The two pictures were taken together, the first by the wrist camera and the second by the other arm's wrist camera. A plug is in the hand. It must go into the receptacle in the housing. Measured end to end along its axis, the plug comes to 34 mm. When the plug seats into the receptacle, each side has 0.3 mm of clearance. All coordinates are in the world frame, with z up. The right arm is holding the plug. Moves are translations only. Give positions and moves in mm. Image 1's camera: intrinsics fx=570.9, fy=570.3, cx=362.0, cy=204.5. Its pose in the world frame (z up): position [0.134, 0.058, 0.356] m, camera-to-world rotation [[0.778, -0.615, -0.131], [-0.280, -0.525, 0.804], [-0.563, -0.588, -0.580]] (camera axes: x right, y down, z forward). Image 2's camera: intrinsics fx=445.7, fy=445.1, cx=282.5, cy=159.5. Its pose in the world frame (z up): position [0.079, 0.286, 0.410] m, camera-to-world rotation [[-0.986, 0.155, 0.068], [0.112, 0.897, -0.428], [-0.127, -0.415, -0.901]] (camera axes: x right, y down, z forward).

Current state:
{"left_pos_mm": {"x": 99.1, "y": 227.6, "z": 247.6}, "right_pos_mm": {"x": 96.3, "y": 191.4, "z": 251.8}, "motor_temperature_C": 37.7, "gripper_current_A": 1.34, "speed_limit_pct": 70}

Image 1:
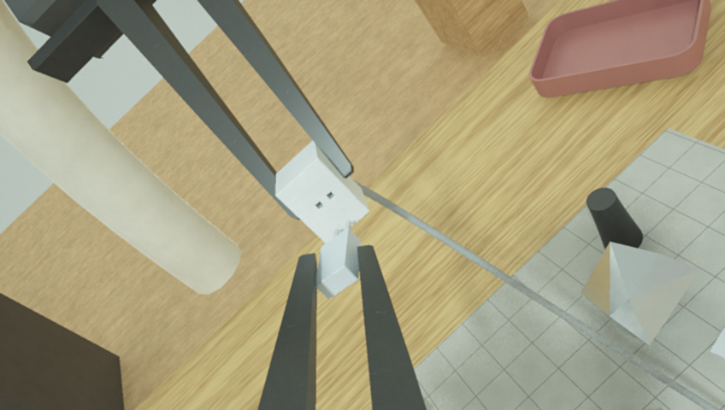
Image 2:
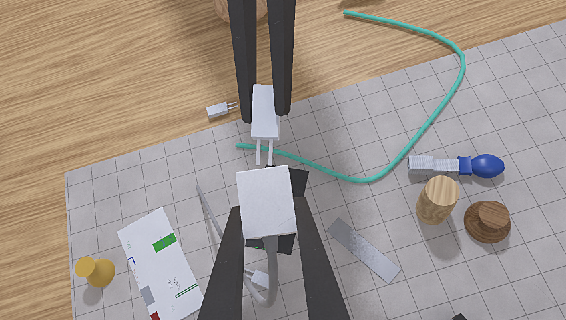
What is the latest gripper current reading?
1.34 A
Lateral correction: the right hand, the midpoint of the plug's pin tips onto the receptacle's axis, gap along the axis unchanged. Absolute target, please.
{"x": 96.7, "y": 193.8, "z": 260.8}
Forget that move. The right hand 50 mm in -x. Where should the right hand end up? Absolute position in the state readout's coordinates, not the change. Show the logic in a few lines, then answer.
Now at {"x": 96.3, "y": 191.4, "z": 251.8}
Move by {"x": -50.0, "y": 0.0, "z": 0.0}
x: 96.3 - 50.0 = 46.3
y: 191.4 + 0.0 = 191.4
z: 251.8 + 0.0 = 251.8
Final answer: {"x": 46.3, "y": 191.4, "z": 251.8}
